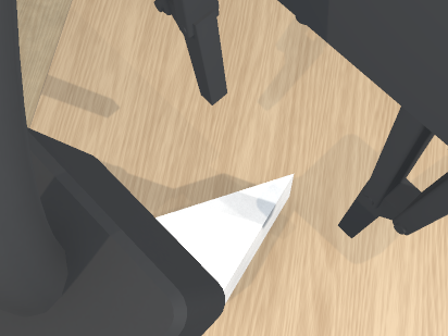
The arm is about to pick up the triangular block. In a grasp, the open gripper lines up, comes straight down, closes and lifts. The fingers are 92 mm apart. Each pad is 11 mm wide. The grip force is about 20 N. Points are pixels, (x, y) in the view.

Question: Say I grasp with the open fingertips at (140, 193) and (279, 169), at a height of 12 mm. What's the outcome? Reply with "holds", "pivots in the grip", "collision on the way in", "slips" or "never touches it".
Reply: never touches it
